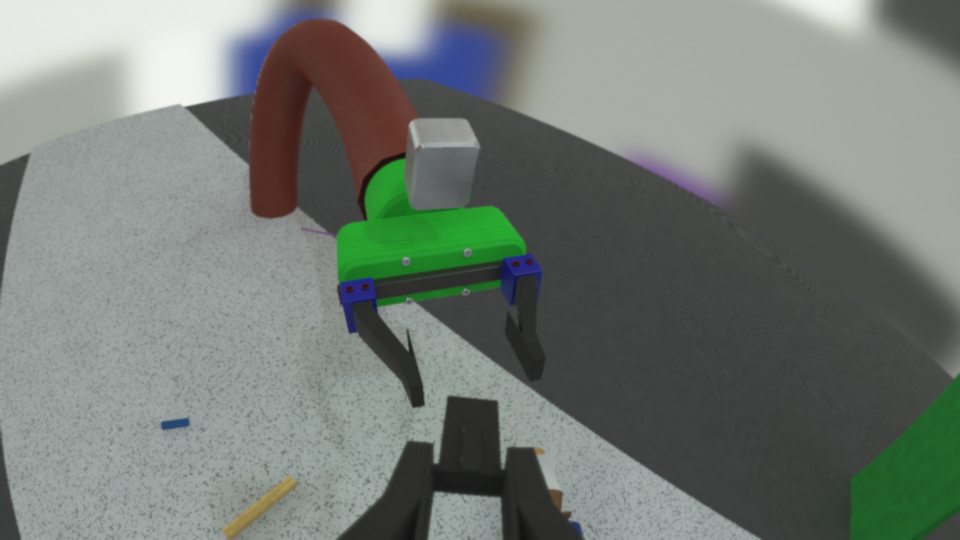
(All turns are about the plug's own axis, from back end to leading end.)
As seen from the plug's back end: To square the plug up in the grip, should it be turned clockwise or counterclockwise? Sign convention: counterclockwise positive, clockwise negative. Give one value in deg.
+3
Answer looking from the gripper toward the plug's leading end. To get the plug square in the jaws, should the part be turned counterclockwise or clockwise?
Counterclockwise
